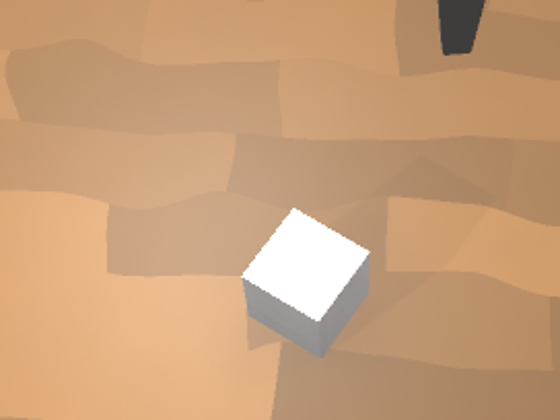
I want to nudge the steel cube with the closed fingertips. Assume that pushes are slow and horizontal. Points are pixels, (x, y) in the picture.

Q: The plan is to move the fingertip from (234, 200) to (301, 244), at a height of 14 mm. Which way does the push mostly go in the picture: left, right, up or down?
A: right

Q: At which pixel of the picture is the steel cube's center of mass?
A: (307, 284)

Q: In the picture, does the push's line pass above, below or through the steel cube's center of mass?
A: Above it

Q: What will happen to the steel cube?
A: It slides, and turns clockwise by about 20° (seen from above).
